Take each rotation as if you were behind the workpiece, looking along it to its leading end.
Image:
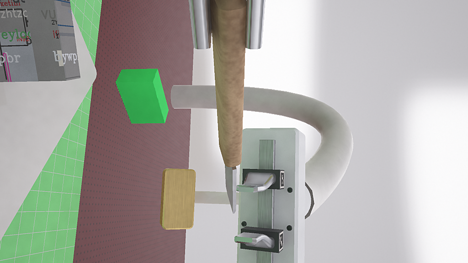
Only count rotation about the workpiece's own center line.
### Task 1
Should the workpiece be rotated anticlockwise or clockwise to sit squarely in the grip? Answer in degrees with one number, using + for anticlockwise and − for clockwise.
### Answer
-15

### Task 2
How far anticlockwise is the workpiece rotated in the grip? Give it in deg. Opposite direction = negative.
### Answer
15
